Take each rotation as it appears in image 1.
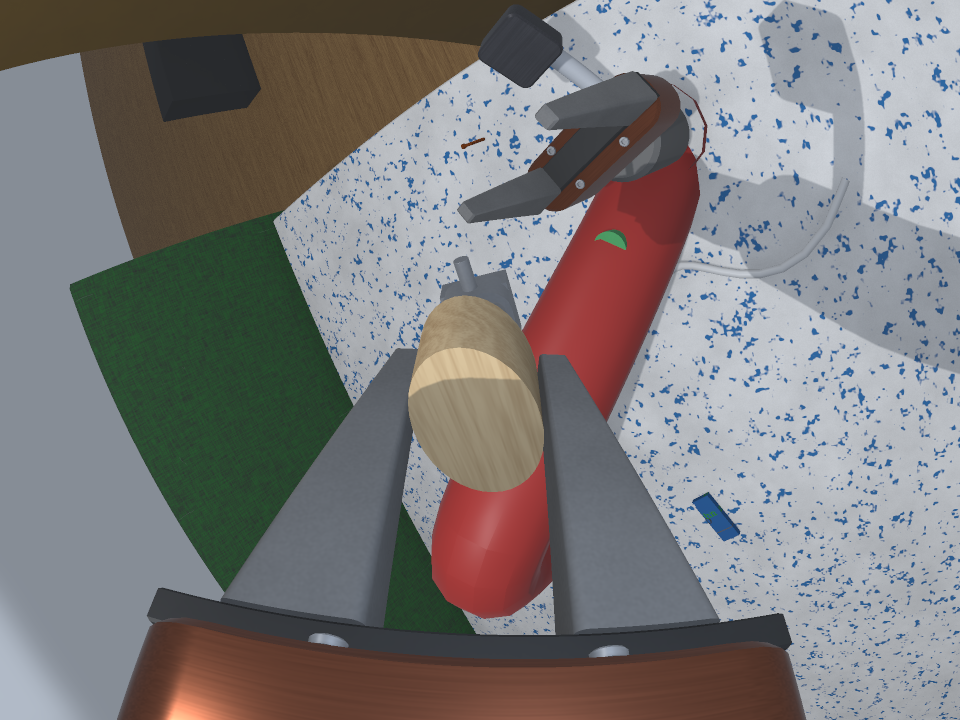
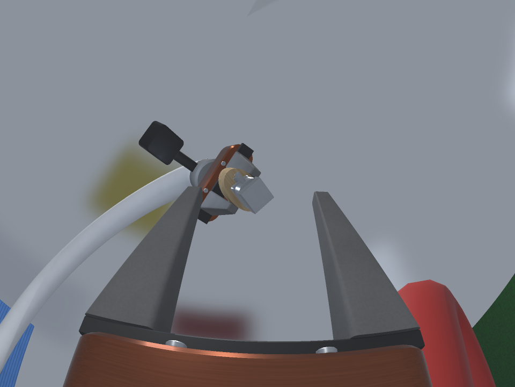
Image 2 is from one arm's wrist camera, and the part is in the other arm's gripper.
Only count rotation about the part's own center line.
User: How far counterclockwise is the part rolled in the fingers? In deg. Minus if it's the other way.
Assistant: 17.8
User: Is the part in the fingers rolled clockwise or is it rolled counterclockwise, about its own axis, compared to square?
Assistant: counterclockwise
